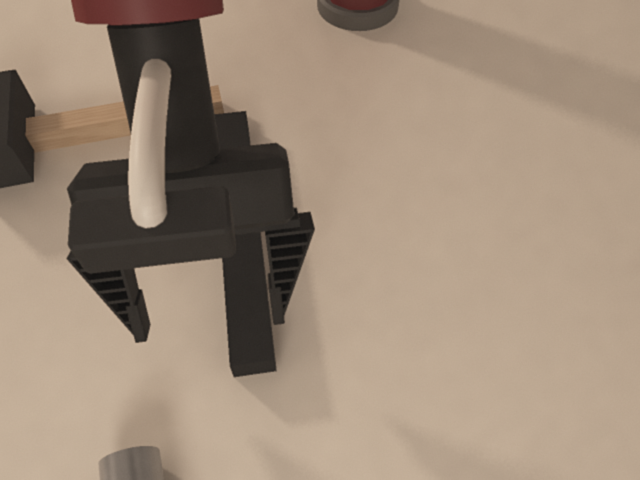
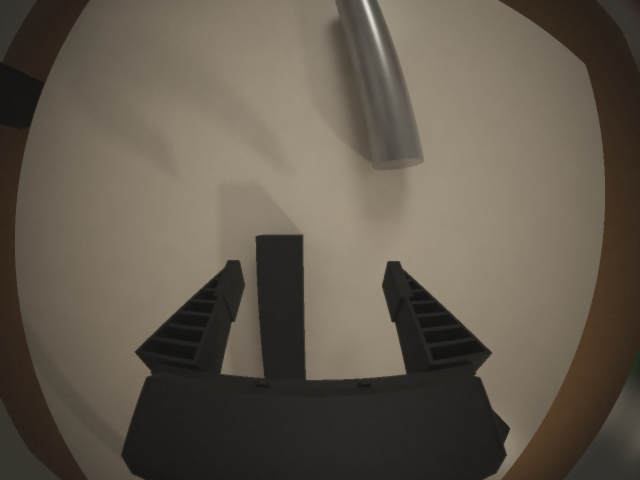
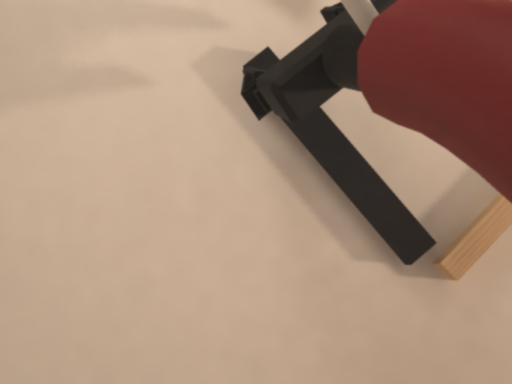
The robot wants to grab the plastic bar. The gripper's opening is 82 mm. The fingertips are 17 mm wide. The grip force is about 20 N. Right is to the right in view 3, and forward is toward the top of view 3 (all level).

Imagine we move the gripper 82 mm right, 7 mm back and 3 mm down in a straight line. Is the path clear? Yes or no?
Yes
